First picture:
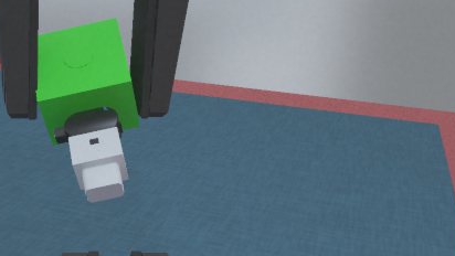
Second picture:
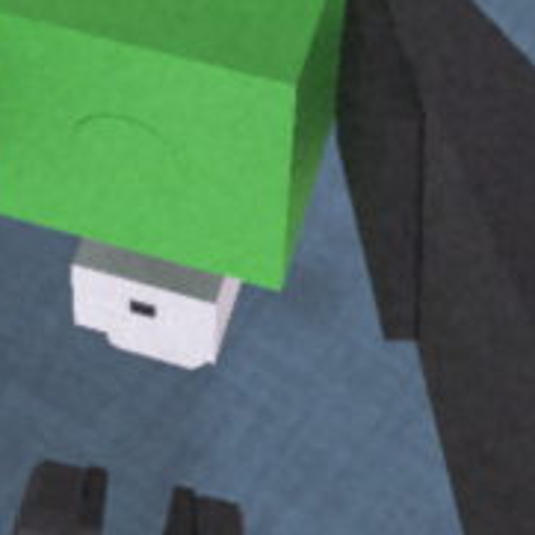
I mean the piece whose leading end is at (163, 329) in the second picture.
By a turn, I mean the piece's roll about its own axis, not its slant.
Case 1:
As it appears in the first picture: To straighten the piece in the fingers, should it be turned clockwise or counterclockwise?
Clockwise

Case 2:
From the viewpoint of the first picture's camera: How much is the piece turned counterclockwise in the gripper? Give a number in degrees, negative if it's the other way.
18
